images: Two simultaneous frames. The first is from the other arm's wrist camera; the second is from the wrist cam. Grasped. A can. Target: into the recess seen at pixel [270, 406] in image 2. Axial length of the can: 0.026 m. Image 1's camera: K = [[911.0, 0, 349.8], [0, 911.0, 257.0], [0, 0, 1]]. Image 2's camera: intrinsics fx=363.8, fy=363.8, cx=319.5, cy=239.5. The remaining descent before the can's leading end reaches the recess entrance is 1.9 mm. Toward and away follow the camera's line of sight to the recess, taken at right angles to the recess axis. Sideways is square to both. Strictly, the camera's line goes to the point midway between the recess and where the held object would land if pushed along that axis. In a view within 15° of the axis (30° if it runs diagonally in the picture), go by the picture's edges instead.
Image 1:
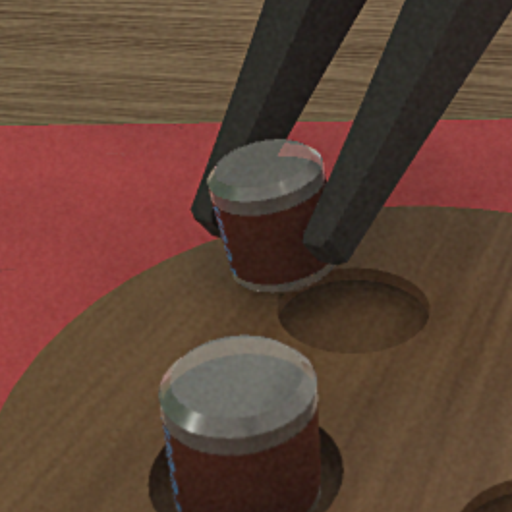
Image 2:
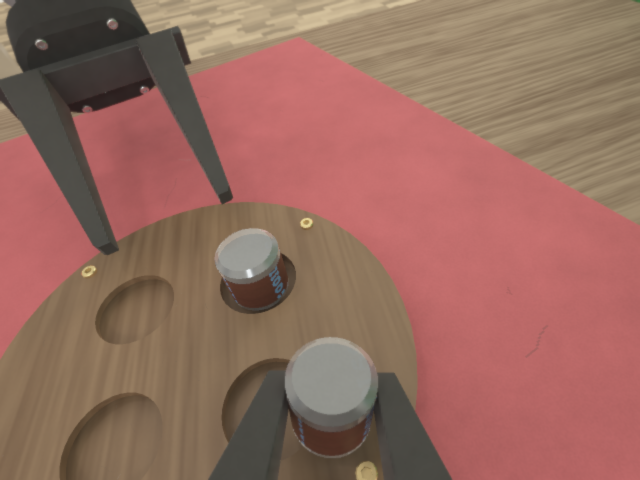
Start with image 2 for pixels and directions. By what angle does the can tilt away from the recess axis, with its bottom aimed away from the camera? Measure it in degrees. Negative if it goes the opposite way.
-3
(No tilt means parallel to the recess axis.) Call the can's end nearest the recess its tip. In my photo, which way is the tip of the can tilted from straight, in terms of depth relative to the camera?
Toward the camera
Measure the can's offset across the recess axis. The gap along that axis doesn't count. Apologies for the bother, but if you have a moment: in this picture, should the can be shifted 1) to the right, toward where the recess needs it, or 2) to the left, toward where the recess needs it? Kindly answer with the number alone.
2
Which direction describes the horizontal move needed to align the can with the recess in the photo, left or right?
Left
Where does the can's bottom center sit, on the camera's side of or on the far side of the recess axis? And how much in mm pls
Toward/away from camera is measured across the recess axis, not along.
Camera's side, 13 mm
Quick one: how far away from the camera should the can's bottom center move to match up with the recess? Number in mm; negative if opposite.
13
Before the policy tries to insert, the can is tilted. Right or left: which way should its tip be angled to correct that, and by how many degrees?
Right, 8 degrees
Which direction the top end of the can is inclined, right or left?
It is inclined to the right.
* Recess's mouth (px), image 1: [353, 307]
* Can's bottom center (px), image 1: [287, 266]
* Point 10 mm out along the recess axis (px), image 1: [353, 267]
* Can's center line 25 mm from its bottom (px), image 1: [264, 168]
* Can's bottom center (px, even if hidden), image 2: [331, 415]
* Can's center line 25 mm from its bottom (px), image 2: [331, 376]
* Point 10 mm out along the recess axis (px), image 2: [263, 396]
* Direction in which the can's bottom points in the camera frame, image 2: [0.02, 0.74, 0.67]
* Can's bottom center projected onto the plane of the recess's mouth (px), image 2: [331, 417]
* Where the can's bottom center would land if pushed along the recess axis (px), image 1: [287, 273]
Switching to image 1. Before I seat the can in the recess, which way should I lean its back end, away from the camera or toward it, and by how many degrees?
Away from the camera, by 2 degrees.
